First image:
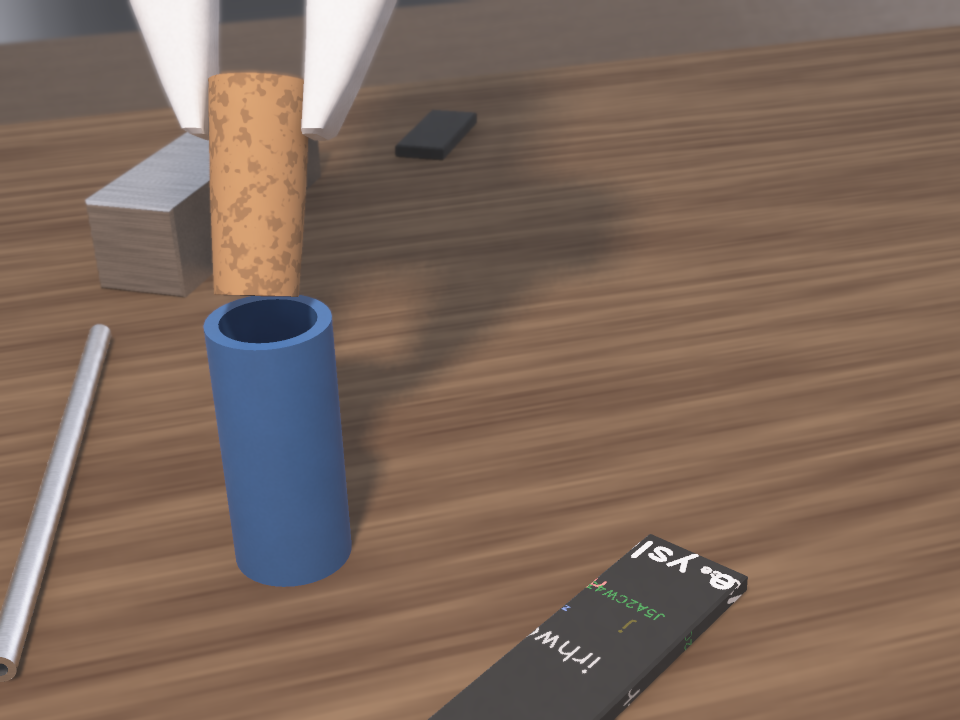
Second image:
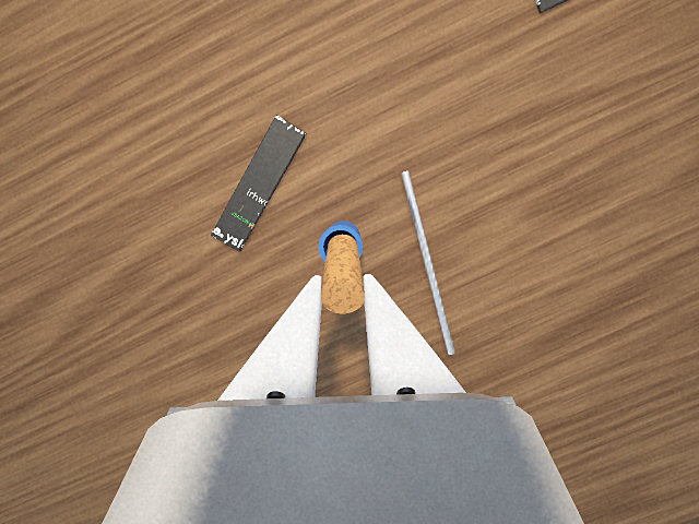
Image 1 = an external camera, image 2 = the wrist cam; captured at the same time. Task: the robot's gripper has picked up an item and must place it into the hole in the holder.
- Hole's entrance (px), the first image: [268, 320]
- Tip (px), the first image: [256, 295]
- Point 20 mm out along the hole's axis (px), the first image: [257, 223]
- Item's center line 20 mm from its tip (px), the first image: [258, 189]
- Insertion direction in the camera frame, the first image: [0.02, 0.88, 0.47]
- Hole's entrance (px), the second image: [340, 247]
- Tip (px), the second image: [342, 247]
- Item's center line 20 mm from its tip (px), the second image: [342, 269]
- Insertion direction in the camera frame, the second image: [0.00, -0.14, 0.99]
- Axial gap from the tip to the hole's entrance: 6 mm
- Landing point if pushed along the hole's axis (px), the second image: [343, 245]
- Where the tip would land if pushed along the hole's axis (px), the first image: [259, 321]

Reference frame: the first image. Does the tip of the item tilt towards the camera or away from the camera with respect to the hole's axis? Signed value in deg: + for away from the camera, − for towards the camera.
-25.4

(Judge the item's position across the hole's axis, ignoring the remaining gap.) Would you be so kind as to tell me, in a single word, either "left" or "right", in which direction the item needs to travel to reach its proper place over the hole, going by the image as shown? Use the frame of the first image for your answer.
right

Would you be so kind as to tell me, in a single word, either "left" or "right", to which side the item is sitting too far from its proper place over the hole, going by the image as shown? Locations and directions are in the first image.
left

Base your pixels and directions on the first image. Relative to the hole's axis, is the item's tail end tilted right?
Yes

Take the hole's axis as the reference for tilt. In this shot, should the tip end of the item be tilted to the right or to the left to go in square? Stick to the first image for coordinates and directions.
It should be tilted to the right.

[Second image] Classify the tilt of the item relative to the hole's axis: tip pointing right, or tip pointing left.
Left
